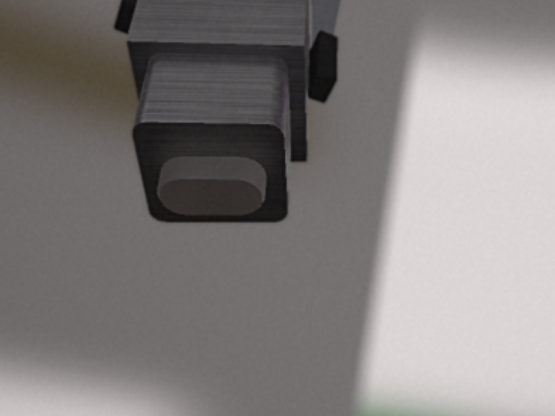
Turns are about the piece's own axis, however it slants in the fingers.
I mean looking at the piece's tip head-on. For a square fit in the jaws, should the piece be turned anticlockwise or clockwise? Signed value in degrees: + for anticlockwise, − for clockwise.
-22
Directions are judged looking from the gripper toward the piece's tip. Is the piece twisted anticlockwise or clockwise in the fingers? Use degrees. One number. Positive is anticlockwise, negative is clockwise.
-22
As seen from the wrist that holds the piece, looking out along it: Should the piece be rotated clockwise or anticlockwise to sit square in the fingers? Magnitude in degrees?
anticlockwise, 22°
